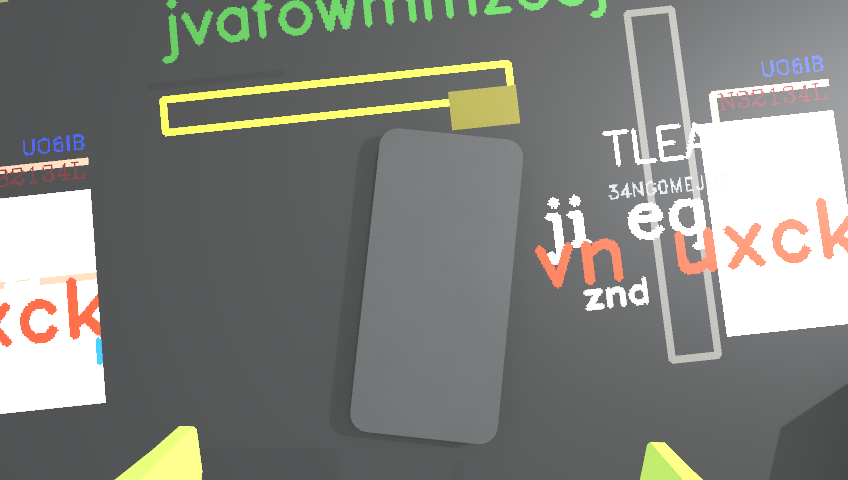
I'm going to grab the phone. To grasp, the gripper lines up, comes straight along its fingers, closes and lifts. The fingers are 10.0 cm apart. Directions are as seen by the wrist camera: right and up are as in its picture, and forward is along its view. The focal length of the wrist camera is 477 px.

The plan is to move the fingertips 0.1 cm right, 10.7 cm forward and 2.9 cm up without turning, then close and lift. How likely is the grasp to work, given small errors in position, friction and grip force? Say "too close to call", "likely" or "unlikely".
too close to call

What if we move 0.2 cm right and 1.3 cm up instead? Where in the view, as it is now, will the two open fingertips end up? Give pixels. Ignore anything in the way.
(207, 394) and (650, 409)

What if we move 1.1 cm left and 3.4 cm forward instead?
(216, 400) and (553, 411)
